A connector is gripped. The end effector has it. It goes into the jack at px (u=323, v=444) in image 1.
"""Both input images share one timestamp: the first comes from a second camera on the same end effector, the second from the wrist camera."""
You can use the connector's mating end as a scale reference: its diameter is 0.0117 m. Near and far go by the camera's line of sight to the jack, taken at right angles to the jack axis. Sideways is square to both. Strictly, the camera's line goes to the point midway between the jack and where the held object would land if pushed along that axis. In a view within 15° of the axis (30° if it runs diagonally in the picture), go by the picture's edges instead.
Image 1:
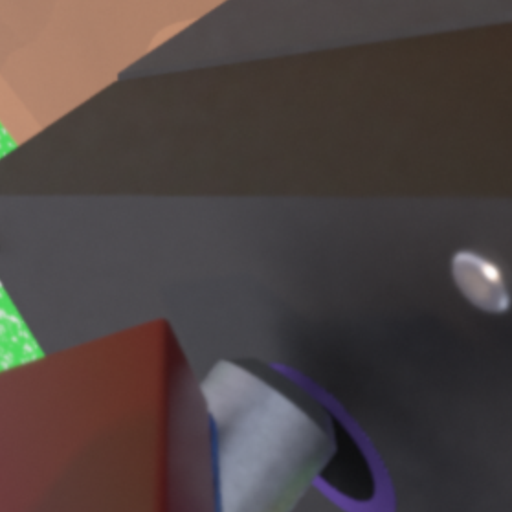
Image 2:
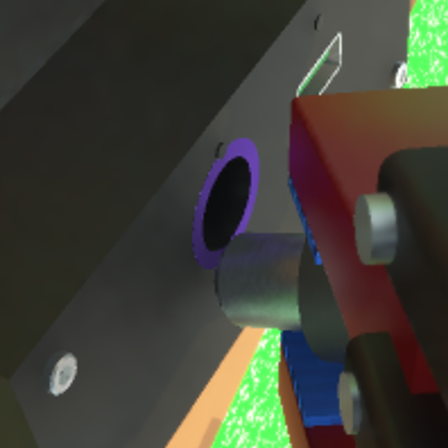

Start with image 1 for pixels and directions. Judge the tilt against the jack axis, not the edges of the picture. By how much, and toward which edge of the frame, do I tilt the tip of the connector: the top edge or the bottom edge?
13° toward the bottom edge

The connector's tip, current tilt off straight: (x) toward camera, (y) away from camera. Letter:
x

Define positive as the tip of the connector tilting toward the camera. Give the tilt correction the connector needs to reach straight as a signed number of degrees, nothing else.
-12

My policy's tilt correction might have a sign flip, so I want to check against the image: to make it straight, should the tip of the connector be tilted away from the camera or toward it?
The tip should be tilted away from the camera.

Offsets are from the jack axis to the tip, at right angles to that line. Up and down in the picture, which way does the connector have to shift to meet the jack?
Down

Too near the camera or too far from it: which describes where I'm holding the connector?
Too near the camera.

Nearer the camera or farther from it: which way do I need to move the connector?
Farther from it.
